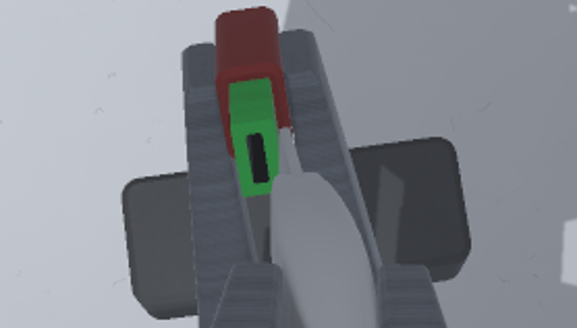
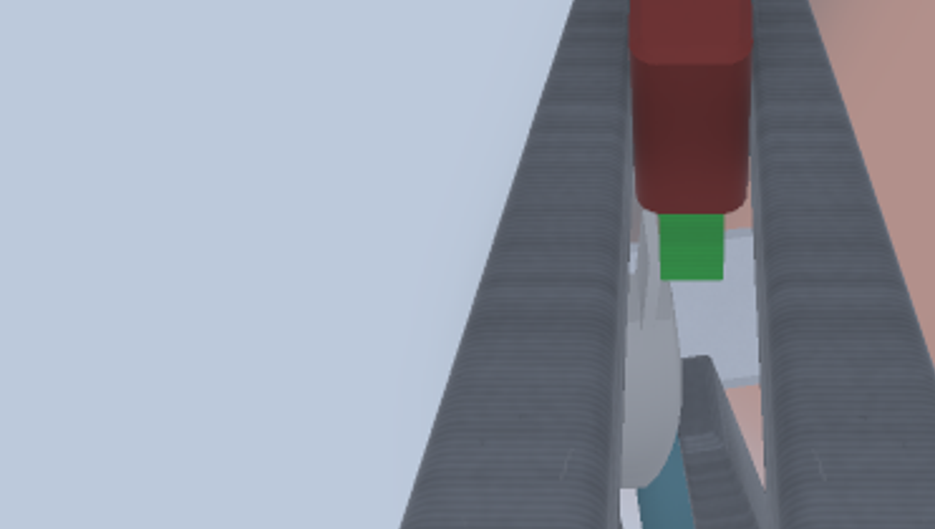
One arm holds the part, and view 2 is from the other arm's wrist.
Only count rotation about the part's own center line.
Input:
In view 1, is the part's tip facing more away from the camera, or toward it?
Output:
away
